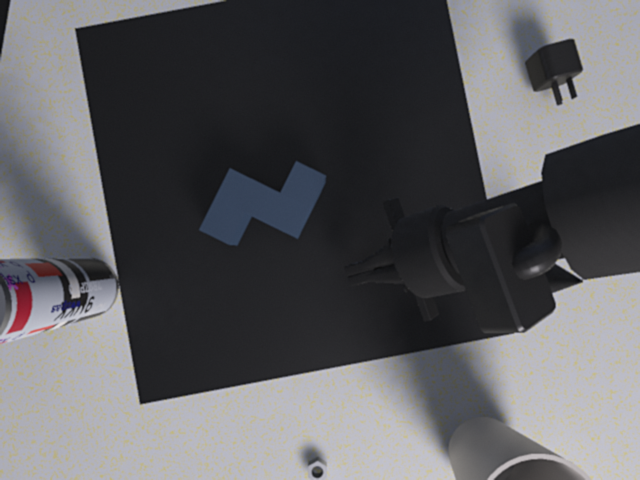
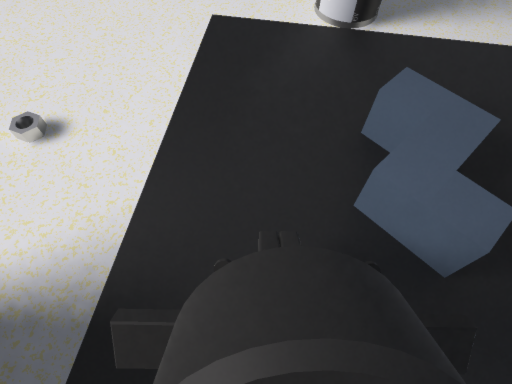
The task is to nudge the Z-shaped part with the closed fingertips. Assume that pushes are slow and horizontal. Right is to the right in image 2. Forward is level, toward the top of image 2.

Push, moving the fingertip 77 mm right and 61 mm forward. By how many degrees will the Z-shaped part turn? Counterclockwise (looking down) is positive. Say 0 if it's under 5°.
-27
